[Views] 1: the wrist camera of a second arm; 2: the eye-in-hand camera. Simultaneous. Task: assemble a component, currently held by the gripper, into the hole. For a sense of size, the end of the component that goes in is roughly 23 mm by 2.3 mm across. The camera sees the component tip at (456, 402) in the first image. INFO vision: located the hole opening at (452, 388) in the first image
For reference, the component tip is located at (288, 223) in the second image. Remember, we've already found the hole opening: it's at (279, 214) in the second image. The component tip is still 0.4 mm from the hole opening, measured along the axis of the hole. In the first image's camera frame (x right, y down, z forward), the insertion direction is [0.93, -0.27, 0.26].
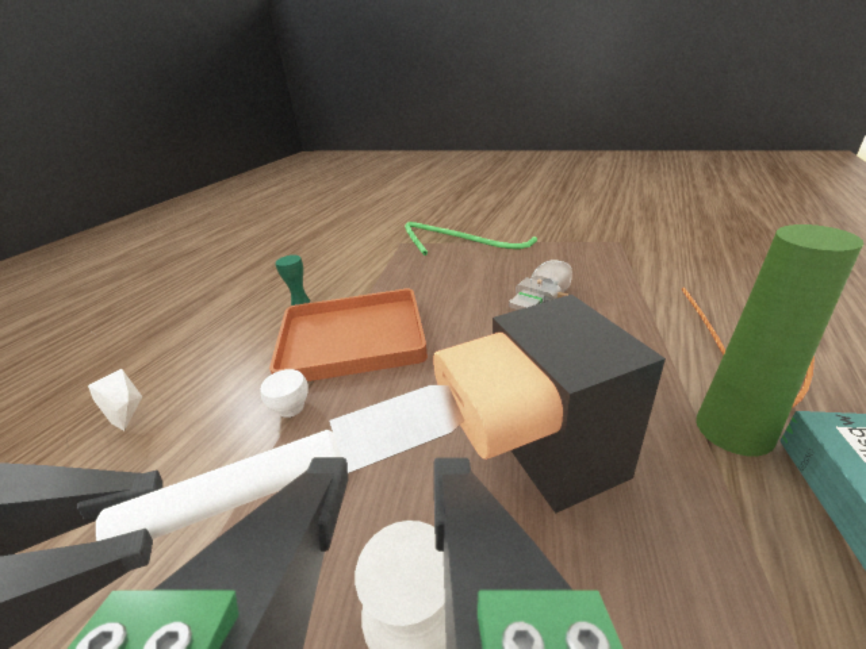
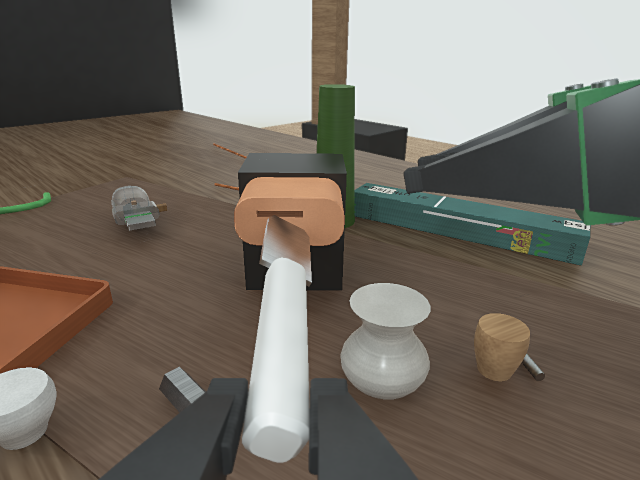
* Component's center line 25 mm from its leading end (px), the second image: (287, 243)
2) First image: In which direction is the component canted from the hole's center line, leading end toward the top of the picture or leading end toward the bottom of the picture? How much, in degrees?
1 degree up
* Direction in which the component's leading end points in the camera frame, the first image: [0.91, -0.28, 0.30]
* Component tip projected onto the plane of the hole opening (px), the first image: (457, 402)
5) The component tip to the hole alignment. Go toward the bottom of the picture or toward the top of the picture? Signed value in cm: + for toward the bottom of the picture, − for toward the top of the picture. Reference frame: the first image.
-0.7
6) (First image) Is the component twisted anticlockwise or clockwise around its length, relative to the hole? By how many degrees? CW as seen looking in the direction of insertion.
29 degrees clockwise
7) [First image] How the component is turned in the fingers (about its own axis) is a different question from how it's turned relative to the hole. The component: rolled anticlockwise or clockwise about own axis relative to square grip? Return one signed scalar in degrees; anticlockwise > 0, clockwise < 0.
-29
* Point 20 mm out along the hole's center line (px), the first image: (410, 402)
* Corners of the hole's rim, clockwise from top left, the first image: (442, 370), (463, 402), (464, 408), (442, 375)
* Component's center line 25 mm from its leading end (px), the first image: (404, 422)
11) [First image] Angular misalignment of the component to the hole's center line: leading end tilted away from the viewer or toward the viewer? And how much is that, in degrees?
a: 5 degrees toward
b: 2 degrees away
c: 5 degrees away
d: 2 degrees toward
b
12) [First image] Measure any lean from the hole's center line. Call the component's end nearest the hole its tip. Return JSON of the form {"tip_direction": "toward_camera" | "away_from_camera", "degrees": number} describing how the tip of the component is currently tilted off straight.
{"tip_direction": "away_from_camera", "degrees": 2}
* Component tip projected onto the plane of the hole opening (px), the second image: (288, 223)
